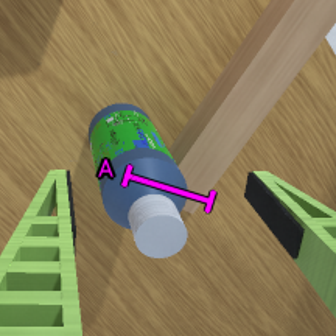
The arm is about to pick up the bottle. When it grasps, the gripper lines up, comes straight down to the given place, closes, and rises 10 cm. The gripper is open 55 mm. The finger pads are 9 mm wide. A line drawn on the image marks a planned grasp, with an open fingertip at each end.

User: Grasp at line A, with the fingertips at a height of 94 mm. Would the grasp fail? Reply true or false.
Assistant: true
